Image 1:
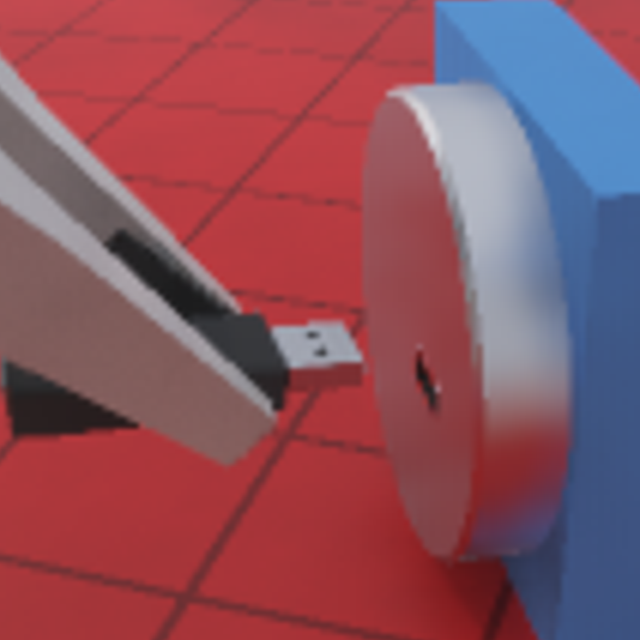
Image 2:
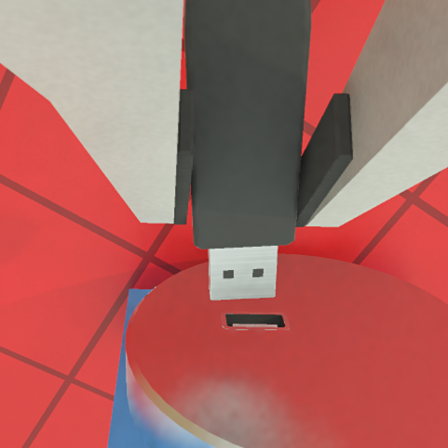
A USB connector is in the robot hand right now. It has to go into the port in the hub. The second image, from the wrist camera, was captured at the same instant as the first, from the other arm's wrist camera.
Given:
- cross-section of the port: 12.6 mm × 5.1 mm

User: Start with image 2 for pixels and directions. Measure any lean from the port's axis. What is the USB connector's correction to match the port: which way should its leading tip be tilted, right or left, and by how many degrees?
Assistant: Left, 4 degrees
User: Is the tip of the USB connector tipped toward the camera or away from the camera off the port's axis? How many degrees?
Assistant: away, 5°
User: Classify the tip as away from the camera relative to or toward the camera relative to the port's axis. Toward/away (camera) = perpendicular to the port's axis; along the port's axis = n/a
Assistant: toward
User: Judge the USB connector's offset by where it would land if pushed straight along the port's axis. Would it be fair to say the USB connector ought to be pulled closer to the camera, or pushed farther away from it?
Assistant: pushed
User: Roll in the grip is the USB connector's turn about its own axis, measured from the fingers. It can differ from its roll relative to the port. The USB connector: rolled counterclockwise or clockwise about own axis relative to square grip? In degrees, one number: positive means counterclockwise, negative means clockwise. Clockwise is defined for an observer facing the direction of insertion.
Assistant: 0
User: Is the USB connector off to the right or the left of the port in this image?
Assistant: The left
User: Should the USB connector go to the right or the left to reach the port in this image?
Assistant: The right
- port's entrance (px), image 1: (426, 383)
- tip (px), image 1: (352, 352)
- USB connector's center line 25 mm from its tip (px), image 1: (187, 369)
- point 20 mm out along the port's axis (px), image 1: (300, 398)
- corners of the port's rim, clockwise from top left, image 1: (417, 349), (437, 390), (436, 418), (416, 376)
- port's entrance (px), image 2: (254, 320)
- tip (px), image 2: (241, 292)
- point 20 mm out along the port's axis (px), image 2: (264, 236)
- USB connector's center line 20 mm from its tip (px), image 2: (243, 194)
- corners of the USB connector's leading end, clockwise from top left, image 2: (209, 287), (271, 284), (275, 297), (210, 301)
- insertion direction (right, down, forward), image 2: [-0.03, 0.85, 0.53]
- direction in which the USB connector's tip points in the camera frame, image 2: [0.05, 0.81, 0.58]
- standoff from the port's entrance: 12.9 mm
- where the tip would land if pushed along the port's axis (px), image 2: (236, 347)
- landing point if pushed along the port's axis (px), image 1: (436, 343)
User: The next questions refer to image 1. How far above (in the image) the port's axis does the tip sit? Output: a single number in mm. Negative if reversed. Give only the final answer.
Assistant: 5.9
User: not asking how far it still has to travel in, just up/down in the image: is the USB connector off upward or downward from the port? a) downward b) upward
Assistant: b
